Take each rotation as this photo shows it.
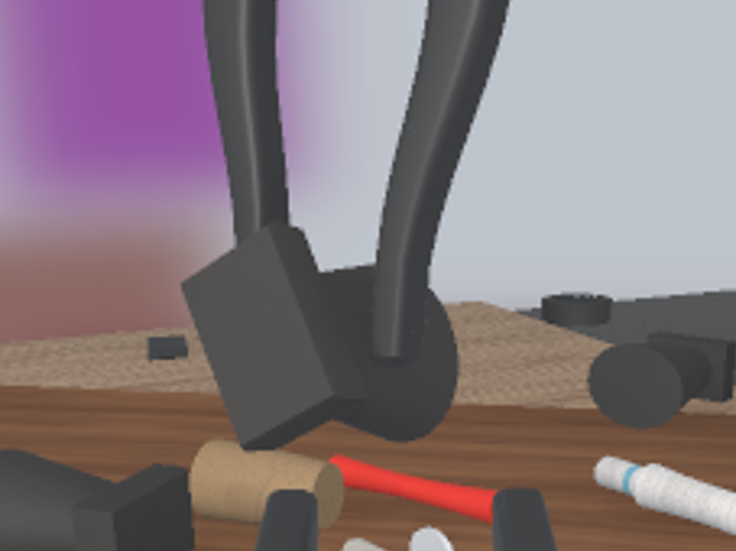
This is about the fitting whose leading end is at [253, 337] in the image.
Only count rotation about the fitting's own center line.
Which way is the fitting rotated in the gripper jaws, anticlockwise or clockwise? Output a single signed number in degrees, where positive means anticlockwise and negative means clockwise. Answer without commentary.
31.1
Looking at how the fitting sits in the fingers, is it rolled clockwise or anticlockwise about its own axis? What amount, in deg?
anticlockwise, 31.1°
